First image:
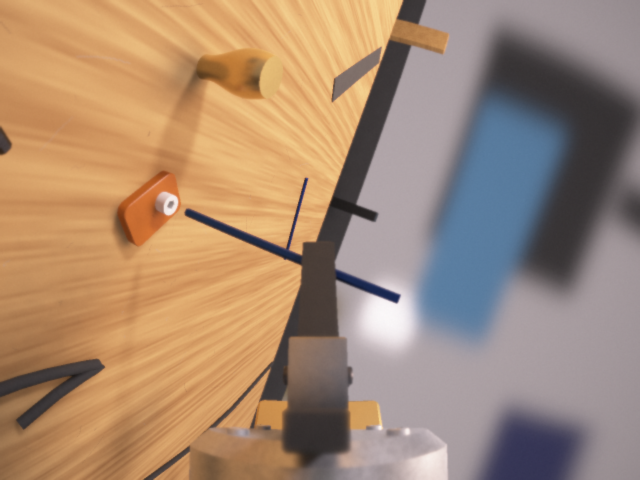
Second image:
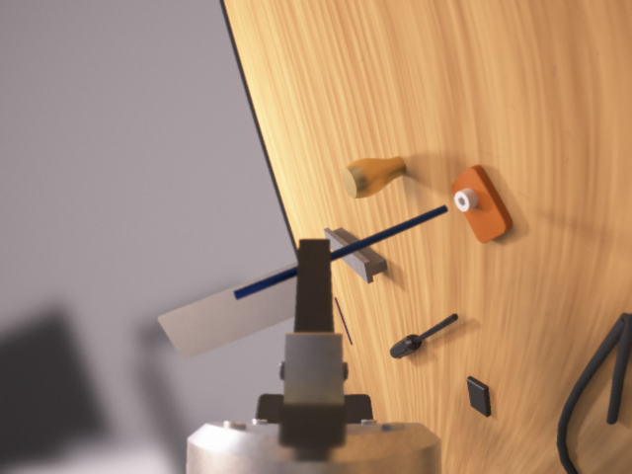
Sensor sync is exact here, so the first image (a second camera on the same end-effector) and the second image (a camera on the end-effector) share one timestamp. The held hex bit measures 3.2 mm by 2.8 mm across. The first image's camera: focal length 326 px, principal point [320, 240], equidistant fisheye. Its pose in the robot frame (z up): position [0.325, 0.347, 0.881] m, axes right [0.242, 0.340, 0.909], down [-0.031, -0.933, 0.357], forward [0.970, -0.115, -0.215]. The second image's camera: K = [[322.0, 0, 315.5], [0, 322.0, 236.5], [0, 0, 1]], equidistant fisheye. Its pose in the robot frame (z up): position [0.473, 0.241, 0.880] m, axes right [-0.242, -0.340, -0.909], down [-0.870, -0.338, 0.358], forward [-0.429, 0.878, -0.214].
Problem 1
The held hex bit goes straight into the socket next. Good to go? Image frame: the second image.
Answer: Yes. It's lined up and straight, so guide it straight in.
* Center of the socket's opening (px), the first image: [170, 205]
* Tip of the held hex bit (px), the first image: [186, 211]
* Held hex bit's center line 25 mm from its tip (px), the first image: [241, 235]
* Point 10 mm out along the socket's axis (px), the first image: [189, 213]
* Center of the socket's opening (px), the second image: [461, 201]
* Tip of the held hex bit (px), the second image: [445, 208]
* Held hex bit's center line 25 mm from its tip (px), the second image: [390, 232]
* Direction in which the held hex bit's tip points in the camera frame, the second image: [0.91, -0.36, 0.21]
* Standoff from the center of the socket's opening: 8 mm
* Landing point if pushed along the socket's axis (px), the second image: [461, 201]
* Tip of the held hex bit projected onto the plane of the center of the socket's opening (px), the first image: [171, 204]
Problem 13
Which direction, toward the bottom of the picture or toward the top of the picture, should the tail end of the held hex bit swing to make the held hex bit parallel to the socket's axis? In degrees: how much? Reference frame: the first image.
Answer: 0 degrees
